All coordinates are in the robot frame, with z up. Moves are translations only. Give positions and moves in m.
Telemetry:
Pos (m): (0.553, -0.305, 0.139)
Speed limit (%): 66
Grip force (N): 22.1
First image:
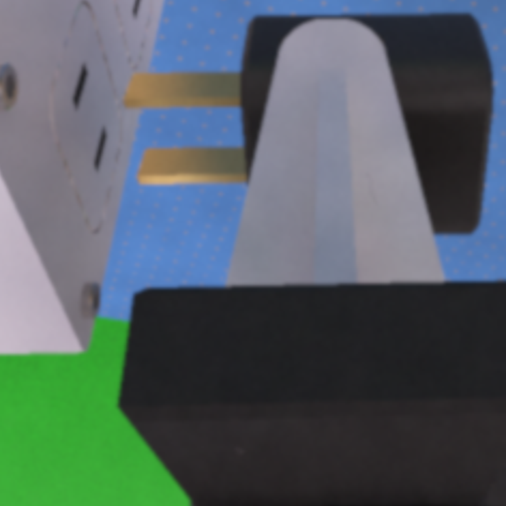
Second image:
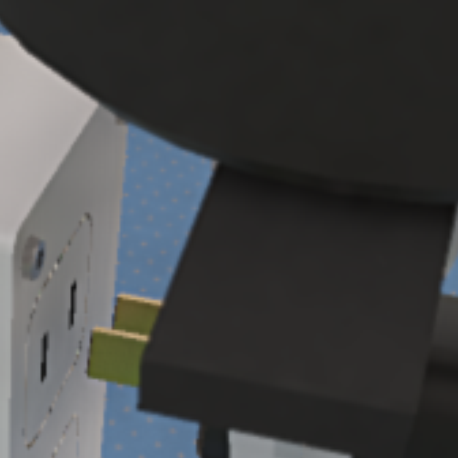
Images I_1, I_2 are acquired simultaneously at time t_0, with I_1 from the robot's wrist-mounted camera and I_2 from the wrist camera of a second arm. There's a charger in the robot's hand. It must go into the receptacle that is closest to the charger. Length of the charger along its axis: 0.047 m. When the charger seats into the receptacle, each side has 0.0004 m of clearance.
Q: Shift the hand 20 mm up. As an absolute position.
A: (0.553, -0.305, 0.159)
